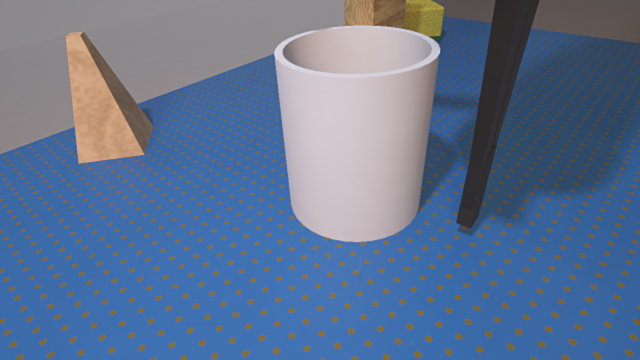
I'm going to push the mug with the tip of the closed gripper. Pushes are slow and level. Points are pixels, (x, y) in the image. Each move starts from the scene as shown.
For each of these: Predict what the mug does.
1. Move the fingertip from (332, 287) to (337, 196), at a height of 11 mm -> It slides, and turns clockwise by about 10° (seen from above).
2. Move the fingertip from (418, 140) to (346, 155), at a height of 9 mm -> It slides, and turns counterclockwise by about 35° (seen from above).
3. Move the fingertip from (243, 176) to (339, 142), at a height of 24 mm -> It slides, and turns clockwise by about 35° (seen from above).
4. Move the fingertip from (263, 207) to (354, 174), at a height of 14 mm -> It slides along with almost no turn.
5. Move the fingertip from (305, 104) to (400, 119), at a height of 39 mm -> It slides, and turns clockwise by about 35° (seen from above).
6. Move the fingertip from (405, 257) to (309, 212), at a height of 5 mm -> It slides, and turns clockwise by about 40° (seen from above).
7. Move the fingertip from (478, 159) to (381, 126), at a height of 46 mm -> It slides along with almost no turn.
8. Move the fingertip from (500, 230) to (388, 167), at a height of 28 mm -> It slides along with almost no turn.
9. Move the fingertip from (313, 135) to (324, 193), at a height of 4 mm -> It slides, and turns counterclockwise by about 40° (seen from above).
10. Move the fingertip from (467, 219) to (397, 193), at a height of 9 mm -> It slides along with almost no turn.
